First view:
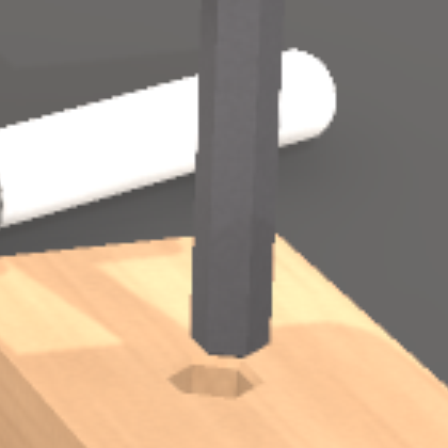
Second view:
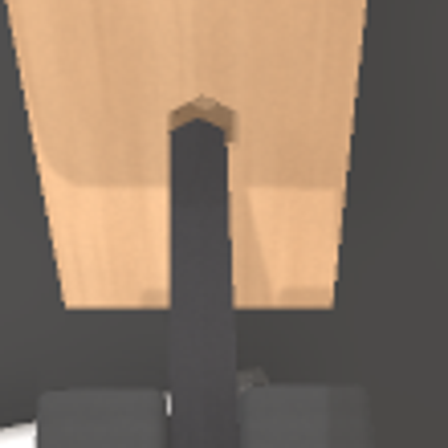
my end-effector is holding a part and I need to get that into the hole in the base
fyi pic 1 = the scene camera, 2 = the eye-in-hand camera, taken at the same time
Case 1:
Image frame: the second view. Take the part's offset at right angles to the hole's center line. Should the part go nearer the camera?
No
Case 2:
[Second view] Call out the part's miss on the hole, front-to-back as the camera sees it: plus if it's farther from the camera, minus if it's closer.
-2 mm
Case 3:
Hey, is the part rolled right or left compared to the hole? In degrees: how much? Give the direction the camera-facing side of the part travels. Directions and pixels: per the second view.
1° right
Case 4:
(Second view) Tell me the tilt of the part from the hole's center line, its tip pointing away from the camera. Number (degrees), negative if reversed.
0
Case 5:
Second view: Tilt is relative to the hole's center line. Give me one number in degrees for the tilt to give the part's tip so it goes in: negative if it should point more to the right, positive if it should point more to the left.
-2°
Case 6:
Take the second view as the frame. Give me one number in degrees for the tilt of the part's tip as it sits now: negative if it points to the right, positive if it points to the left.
+2°
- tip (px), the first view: (229, 343)
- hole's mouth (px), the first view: (212, 376)
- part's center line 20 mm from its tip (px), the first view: (237, 129)
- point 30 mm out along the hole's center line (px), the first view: (235, 52)
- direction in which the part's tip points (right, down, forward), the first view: [0.03, 0.93, 0.36]
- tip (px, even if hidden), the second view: (197, 141)
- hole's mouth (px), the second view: (204, 130)
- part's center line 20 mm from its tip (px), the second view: (200, 281)
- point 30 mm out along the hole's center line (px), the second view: (197, 345)
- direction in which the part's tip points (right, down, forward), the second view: [-0.02, -0.82, 0.57]
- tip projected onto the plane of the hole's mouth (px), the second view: (198, 117)
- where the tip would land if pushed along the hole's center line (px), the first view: (226, 384)
